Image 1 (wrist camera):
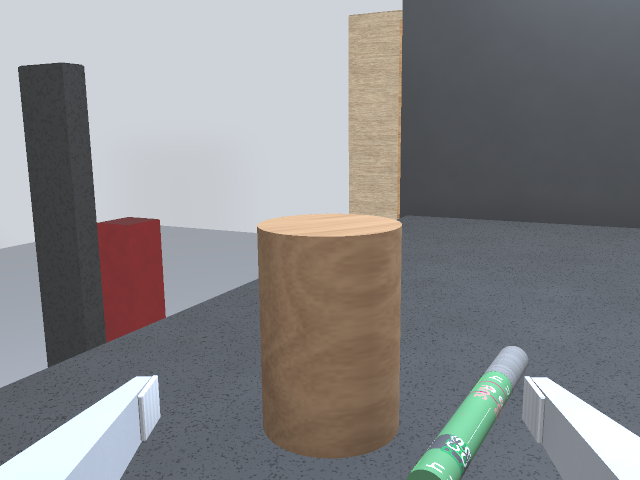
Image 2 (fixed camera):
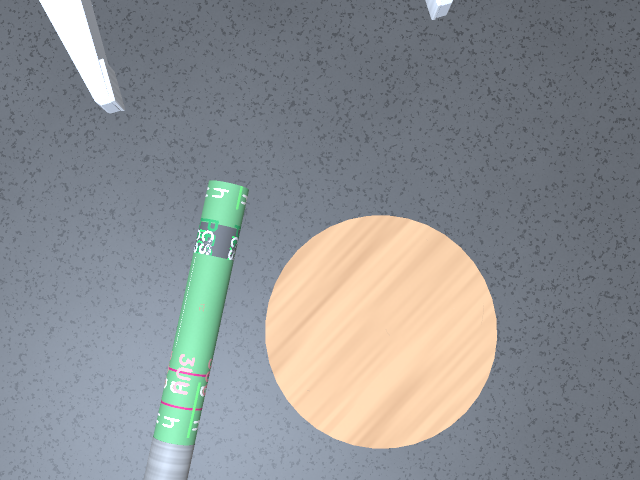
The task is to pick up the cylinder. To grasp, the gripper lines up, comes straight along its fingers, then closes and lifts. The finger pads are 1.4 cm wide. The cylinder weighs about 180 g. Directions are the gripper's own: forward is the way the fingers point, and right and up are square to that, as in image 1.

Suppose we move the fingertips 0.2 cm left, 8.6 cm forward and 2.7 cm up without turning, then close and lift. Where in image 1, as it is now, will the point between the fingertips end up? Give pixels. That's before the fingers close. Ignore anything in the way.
[333, 250]

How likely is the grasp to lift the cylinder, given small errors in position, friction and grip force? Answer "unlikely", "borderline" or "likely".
likely

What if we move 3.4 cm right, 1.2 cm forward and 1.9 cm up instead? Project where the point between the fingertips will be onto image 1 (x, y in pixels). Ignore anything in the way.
[448, 323]

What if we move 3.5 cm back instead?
[339, 459]

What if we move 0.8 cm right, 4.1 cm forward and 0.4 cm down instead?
[361, 359]

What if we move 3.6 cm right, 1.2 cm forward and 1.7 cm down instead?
[452, 430]

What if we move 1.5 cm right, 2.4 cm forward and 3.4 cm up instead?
[385, 268]

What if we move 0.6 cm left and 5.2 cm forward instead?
[324, 337]
